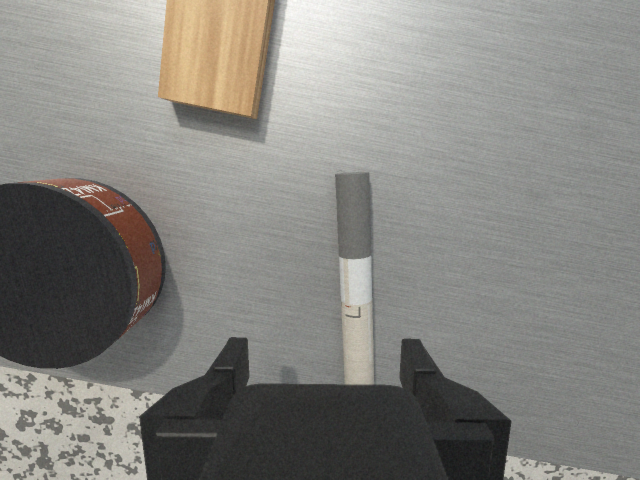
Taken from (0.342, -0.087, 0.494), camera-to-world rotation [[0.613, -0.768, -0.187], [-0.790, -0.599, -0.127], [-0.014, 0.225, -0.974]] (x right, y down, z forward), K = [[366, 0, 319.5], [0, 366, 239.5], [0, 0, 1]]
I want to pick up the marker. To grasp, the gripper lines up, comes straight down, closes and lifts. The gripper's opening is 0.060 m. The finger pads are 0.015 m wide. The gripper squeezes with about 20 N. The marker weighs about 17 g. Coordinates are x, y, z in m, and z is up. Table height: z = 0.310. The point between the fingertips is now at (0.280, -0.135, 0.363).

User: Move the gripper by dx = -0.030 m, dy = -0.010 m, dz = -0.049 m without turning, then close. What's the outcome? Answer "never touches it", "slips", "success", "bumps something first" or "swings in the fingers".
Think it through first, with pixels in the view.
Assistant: Open fingertips: (250, 357) and (360, 358)
Their height above the table: 0.004 m
Way in: a finger hits the marker at (362, 384).
Answer: bumps something first

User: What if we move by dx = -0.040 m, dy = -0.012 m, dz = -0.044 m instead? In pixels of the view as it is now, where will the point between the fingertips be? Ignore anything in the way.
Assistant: (296, 380)

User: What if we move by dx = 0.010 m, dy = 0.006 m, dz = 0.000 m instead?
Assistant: (328, 331)
